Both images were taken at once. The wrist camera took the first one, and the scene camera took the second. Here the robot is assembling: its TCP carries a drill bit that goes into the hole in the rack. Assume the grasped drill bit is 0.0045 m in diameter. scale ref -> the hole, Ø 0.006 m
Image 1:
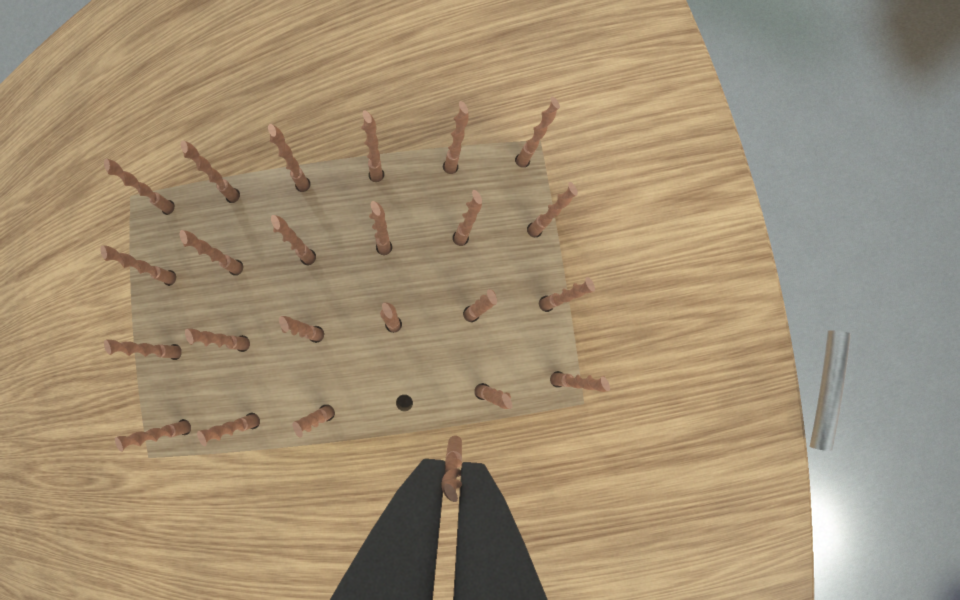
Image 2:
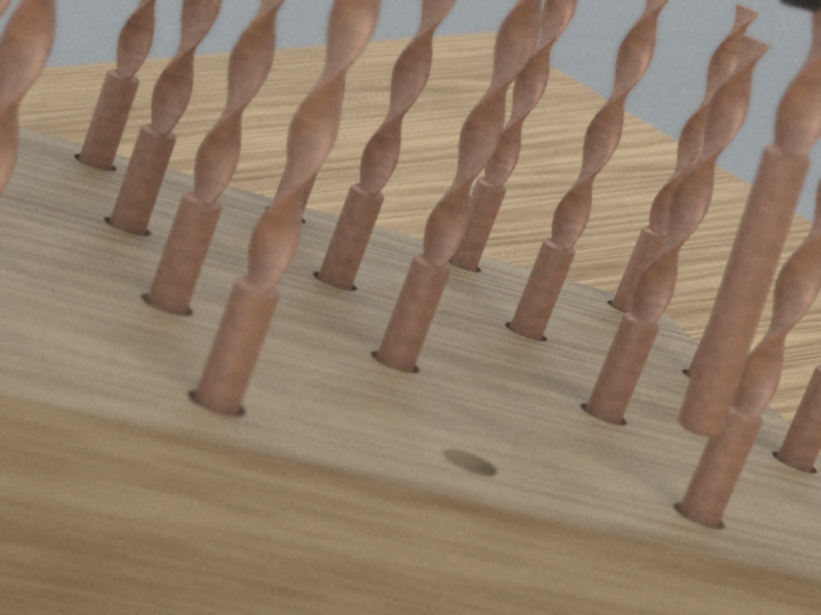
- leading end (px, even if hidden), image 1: [455, 442]
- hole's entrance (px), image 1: [404, 402]
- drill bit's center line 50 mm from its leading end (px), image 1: [452, 477]
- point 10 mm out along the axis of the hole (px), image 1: [404, 405]
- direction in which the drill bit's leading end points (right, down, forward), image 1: [-0.03, 0.10, 0.99]
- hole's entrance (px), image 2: [470, 462]
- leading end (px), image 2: [698, 429]
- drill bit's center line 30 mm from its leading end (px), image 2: [794, 134]
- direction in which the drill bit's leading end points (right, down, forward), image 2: [-0.25, 0.93, 0.28]
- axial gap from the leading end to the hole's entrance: 13.6 mm
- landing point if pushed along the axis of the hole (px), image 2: [646, 552]
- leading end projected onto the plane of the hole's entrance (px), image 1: [452, 436]

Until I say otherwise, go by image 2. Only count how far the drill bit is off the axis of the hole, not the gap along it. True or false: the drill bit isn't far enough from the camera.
True

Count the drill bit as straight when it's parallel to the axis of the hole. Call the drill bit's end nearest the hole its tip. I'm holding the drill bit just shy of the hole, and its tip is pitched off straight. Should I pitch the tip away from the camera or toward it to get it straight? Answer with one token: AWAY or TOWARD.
TOWARD

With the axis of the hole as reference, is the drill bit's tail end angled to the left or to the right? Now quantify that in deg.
left, 5°
